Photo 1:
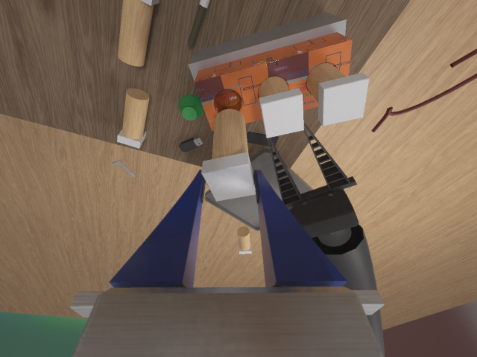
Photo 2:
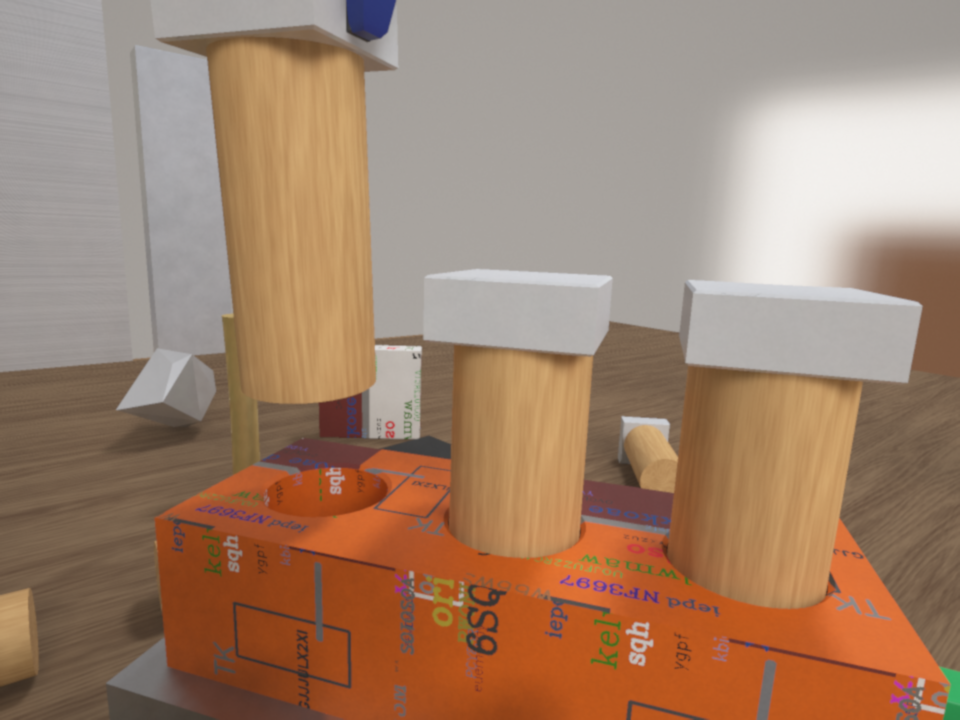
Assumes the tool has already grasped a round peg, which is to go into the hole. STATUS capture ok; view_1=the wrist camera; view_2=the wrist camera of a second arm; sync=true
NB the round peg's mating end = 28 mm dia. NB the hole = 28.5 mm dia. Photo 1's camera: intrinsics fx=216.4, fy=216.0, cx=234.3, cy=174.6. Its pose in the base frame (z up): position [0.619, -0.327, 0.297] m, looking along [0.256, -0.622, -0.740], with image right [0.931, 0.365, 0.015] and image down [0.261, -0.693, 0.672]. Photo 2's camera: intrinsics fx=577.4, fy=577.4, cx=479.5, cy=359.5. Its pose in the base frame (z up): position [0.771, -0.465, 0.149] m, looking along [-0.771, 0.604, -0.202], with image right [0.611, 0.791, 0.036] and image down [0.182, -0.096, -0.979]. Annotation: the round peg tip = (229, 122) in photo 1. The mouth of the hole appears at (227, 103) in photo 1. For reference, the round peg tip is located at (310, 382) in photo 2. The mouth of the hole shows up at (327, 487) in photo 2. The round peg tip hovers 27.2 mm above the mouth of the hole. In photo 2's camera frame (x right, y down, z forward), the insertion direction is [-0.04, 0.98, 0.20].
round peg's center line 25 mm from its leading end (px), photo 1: (230, 139)
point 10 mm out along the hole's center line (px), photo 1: (227, 108)
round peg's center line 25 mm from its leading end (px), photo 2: (302, 265)
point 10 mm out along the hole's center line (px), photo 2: (326, 447)
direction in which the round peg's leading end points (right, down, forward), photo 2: [-0.01, 0.96, 0.26]
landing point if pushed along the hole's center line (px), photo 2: (313, 498)
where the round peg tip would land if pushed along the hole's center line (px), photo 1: (229, 109)
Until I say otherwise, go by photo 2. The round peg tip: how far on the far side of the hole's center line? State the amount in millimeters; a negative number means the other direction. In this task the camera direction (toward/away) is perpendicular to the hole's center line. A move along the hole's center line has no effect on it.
-5.9
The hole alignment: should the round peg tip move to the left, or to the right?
right
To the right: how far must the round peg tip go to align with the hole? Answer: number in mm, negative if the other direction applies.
+3.1
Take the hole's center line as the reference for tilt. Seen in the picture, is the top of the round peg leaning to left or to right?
left
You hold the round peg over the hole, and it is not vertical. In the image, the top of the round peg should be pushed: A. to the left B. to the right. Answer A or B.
B
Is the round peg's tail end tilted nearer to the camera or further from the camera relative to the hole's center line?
nearer
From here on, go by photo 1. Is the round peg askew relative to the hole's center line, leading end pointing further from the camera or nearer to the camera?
nearer
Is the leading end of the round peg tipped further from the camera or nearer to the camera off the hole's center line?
nearer
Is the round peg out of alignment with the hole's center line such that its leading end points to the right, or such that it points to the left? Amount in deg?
1° left
